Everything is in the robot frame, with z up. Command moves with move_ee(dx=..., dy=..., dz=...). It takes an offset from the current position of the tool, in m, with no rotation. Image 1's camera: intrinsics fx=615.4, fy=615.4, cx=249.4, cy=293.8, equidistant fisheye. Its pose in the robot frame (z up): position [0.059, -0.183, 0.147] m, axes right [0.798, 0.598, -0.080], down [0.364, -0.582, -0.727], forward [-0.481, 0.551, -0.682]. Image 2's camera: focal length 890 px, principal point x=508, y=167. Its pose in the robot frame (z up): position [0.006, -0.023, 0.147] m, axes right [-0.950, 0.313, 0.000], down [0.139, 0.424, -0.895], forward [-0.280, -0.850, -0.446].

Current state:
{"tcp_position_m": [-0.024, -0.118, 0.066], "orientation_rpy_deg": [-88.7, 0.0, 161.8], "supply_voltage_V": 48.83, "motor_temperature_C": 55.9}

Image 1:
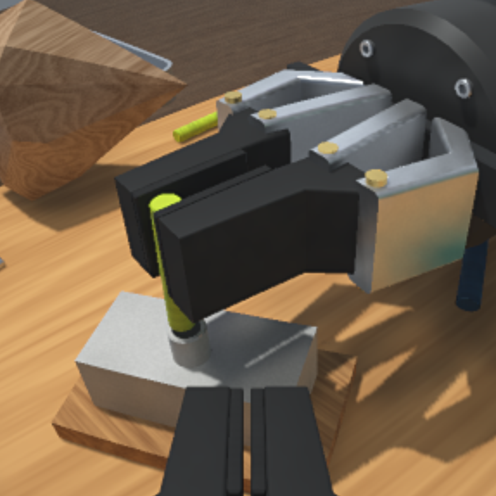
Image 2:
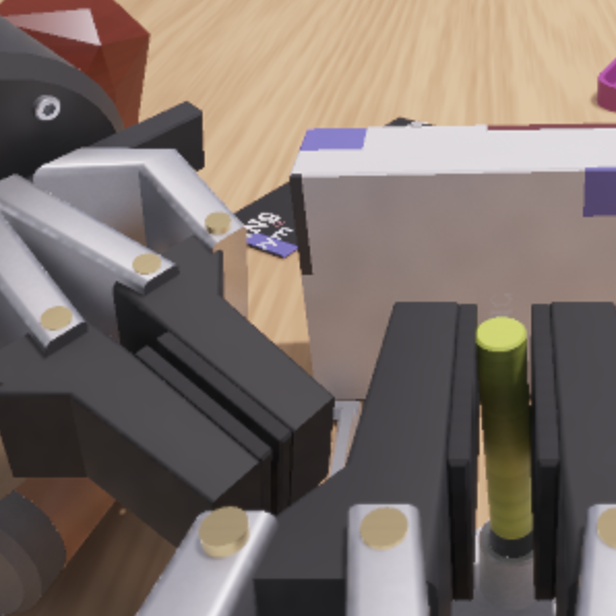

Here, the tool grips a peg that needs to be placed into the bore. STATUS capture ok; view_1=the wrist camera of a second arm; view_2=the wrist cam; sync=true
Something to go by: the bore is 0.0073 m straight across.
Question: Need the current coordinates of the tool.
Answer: [-0.024, -0.118, 0.066]
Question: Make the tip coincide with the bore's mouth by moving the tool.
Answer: move_ee(dx=0.000, dy=0.001, dz=-0.002)
